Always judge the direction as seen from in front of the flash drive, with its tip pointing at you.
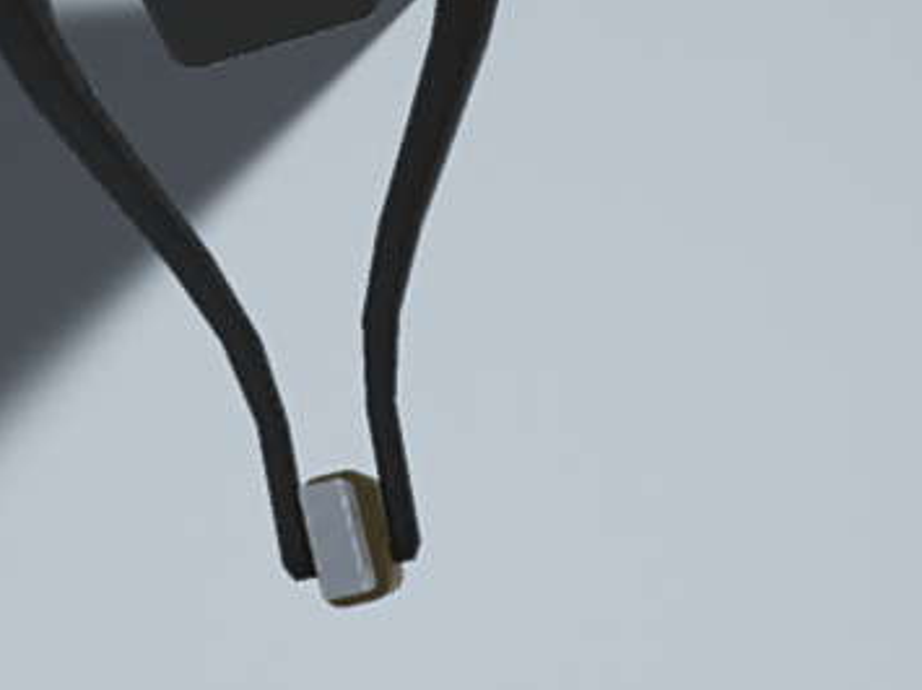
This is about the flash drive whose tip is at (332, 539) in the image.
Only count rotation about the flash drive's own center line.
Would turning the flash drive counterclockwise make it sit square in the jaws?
No
